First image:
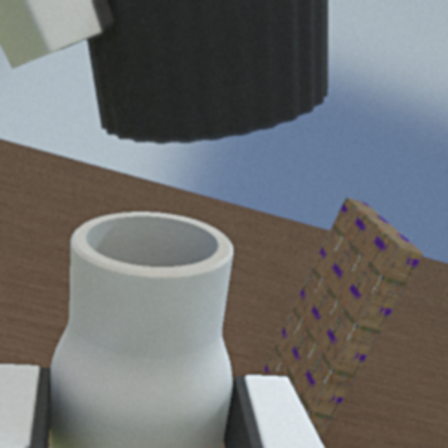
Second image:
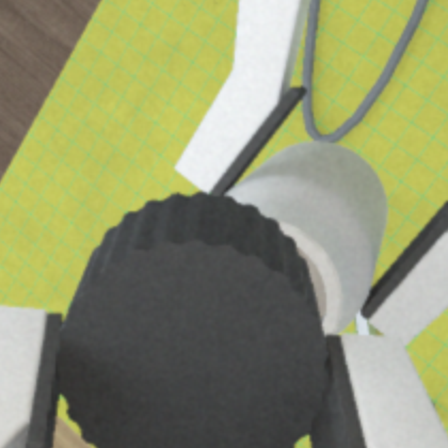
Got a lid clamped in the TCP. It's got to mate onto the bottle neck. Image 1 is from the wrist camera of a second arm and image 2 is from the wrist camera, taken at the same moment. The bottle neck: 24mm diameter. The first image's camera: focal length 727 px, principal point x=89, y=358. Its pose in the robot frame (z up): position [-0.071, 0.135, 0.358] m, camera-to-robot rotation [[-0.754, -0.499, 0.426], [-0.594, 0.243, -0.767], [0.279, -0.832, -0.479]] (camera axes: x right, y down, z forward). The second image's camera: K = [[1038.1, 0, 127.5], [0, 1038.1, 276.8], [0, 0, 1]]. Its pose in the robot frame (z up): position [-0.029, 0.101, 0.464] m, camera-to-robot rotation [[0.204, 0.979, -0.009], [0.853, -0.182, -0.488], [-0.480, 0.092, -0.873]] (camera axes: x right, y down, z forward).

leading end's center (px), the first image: x=210, y=105
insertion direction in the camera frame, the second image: [0.28, -0.23, 0.93]
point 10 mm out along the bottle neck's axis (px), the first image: x=157, y=173
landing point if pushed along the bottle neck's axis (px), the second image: x=225, y=270
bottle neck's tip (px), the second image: x=258, y=299
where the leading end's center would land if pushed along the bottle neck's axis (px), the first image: x=194, y=242
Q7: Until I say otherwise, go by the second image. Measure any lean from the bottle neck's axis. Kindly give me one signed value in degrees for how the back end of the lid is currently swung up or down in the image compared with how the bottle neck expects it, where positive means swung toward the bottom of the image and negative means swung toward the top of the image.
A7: +5°
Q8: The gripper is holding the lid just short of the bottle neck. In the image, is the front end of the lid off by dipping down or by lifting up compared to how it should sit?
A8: up
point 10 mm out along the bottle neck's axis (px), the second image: x=246, y=318
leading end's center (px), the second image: x=196, y=304
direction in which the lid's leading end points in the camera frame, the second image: [0.09, -0.33, 0.94]
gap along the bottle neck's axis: 19.7 mm
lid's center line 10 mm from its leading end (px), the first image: x=204, y=25
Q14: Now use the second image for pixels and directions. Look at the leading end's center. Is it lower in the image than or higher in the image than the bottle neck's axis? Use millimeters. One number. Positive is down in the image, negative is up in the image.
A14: -4.0
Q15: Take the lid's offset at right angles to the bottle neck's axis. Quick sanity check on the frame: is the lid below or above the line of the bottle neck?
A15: Above
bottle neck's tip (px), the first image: x=152, y=239
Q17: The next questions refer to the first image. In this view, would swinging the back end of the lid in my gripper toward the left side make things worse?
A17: Yes
